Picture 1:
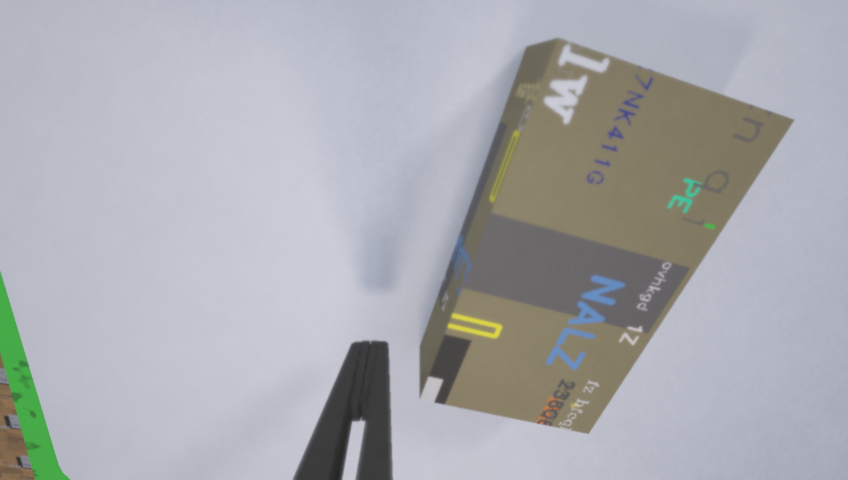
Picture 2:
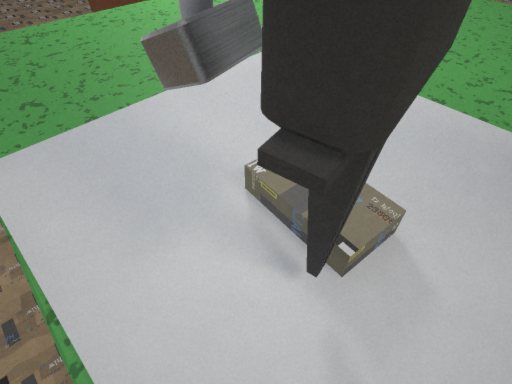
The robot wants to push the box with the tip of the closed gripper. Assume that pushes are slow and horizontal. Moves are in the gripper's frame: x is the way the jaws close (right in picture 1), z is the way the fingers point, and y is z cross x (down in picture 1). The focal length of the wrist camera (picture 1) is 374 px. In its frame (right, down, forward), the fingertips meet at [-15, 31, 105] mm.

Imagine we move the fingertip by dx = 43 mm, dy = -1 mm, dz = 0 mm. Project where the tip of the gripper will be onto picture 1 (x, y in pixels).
[523, 343]

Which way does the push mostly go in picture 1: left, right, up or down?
right

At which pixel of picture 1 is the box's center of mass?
[560, 261]

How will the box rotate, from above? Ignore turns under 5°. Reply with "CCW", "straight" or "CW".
CCW

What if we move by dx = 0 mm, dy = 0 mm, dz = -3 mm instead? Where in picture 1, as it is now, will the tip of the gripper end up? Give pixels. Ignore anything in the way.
[369, 355]

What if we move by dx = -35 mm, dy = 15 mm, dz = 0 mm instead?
[255, 389]

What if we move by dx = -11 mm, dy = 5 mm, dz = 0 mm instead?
[333, 361]
